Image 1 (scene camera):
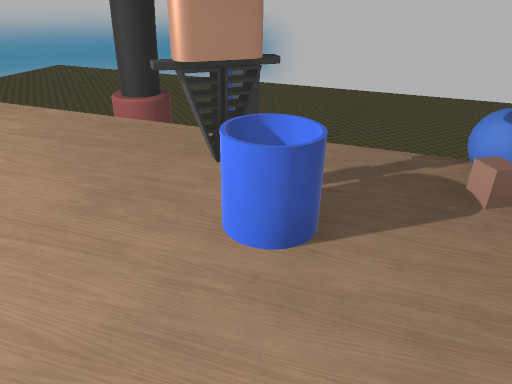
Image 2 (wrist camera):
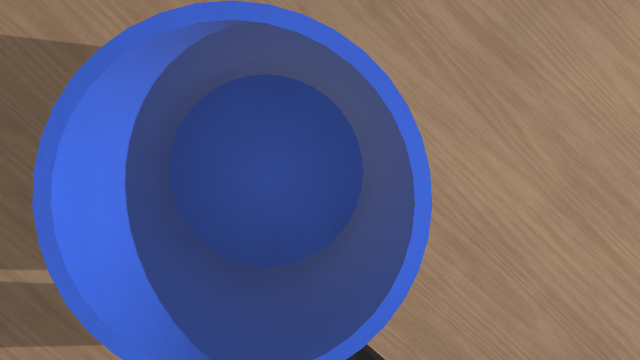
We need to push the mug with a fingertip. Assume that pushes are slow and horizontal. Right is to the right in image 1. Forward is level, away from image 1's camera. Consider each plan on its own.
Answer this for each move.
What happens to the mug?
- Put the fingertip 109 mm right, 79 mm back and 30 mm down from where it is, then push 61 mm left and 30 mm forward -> It slides, and turns clockwise by about 30° (seen from above).
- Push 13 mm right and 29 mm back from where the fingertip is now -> It slides, and turns counterclockwise by about 5° (seen from above).
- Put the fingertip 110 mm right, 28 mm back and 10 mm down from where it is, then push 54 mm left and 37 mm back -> It slides, and turns clockwise by about 50° (seen from above).
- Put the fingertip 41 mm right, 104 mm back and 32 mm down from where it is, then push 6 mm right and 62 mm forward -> It slides, and turns counterclockwise by about 25° (seen from above).
